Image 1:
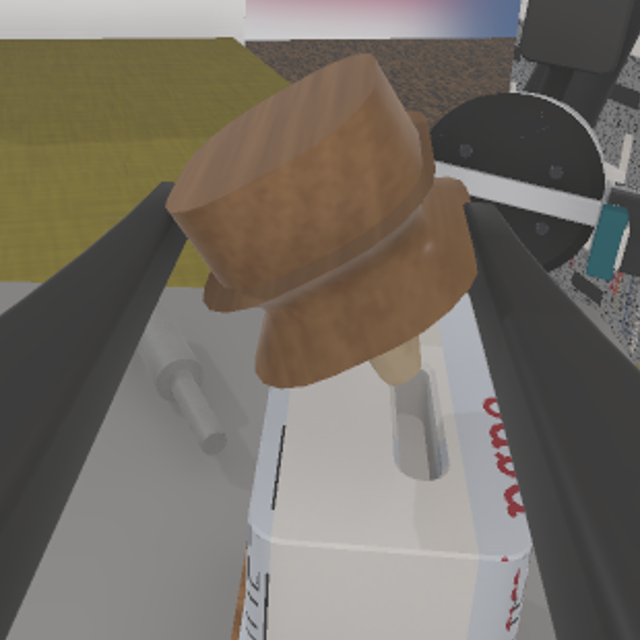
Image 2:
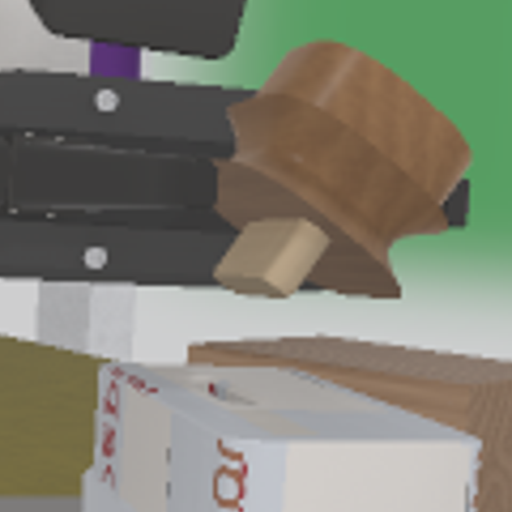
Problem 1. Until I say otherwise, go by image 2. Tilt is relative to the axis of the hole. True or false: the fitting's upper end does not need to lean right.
true

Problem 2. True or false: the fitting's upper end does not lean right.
false

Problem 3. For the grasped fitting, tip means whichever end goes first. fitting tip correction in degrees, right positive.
31

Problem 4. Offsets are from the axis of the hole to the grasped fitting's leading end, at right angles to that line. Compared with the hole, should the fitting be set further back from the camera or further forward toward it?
Further forward

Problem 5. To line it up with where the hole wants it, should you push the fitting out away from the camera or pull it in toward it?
Pull in

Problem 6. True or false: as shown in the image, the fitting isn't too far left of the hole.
True

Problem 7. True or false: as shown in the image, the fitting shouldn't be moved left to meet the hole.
False

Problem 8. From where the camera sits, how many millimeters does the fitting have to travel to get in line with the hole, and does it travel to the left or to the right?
3.5 mm, to the left

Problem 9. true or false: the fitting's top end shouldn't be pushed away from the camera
true

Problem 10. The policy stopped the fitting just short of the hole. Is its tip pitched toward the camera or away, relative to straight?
Its tip is pitched toward the camera.
